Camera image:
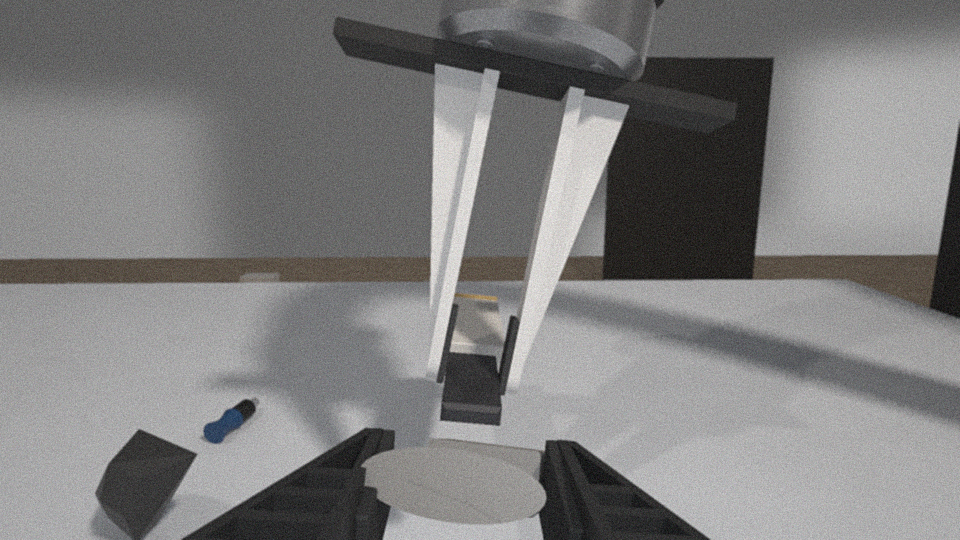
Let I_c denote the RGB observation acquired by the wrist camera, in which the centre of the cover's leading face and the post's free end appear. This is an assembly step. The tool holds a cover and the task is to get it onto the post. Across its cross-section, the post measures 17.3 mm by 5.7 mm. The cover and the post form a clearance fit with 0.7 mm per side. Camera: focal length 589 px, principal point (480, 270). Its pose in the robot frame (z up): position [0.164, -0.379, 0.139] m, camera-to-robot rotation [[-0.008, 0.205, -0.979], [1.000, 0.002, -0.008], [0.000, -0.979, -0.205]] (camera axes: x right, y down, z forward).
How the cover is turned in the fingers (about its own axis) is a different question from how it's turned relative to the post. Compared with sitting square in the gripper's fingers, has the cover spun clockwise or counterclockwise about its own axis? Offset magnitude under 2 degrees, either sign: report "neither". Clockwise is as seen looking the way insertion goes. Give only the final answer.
clockwise
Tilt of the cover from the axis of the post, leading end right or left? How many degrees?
12 degrees right
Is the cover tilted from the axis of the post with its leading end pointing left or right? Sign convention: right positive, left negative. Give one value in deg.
+12
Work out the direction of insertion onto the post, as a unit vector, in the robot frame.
[-1.00, -0.02, -0.04]
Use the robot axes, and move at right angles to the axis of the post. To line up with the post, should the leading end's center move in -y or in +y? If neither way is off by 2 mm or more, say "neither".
-y
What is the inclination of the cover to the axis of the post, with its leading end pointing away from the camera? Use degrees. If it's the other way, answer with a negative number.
+26
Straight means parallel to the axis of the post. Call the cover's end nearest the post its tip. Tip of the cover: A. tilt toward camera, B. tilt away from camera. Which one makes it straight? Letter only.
A
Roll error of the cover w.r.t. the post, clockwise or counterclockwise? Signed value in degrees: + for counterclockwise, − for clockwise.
+1
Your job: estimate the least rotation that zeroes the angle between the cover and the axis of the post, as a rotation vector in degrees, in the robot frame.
[-1, 26, 13]
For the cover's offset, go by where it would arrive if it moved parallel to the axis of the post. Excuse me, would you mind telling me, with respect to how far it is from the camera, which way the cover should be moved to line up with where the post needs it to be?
Nearer the camera
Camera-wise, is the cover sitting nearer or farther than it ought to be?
farther
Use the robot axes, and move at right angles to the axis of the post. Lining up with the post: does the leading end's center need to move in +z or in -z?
+z
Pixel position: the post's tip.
(470, 416)
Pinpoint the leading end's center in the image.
(494, 473)
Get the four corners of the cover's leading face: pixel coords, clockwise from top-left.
(447, 438), (548, 451), (543, 510), (440, 495)
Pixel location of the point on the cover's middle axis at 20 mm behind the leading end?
(476, 477)
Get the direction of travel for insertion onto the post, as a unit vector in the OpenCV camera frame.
[-0.01, -0.17, 0.99]
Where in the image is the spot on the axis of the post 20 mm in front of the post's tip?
(470, 449)
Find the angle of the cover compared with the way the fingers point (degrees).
29
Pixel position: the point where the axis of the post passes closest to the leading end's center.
(470, 463)
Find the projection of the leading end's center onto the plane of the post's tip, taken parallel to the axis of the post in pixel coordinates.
(490, 424)
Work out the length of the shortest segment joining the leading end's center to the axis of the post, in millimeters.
6.1
